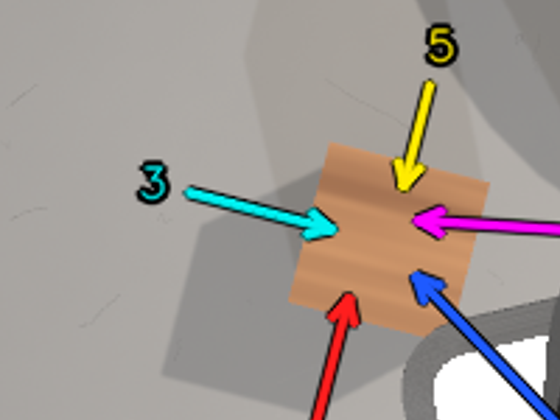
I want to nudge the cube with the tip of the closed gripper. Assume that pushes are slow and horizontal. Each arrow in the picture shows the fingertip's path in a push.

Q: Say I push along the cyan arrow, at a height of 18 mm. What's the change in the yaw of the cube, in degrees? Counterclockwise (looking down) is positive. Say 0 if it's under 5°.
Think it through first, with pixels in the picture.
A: The push goes from (189, 192) to (331, 229).
In the picture, it goes mostly right.
The center of mass is at (392, 245).
The push's line passes through the center of mass.
Pushing right, through the center of mass, slides it with almost no turn.
Answer: 0
